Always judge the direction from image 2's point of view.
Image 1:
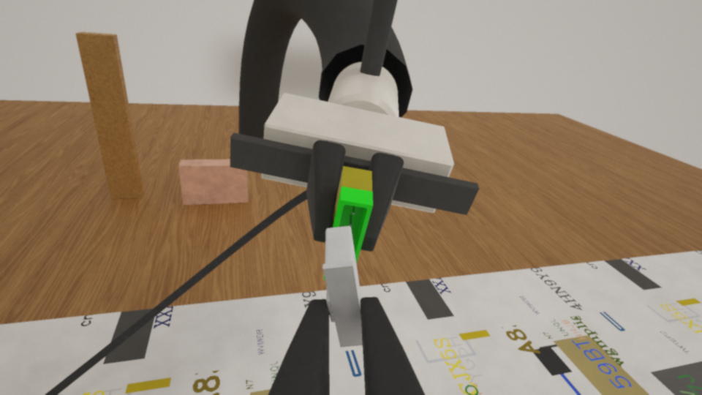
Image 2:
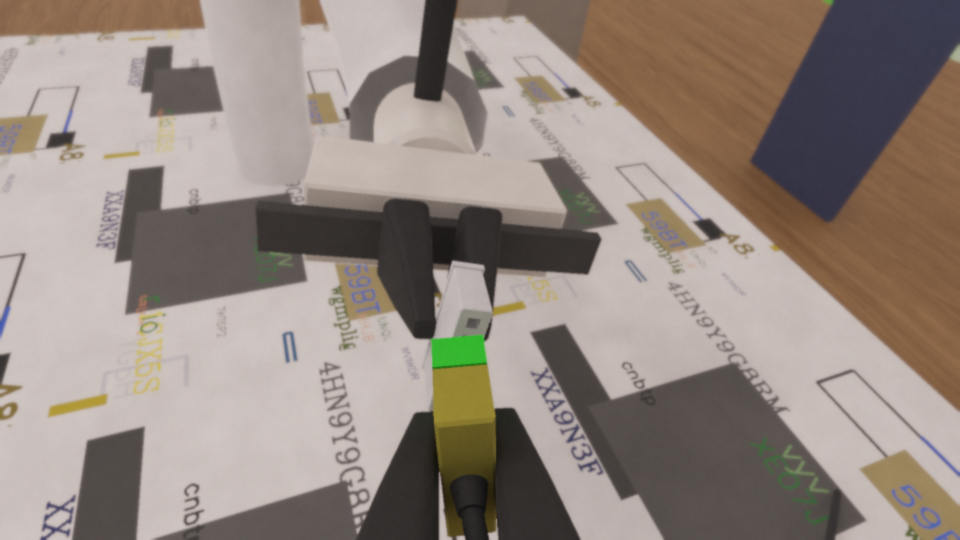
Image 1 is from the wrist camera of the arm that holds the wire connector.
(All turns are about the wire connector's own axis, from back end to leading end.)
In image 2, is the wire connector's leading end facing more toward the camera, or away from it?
Toward
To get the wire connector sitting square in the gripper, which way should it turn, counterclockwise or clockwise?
Counterclockwise
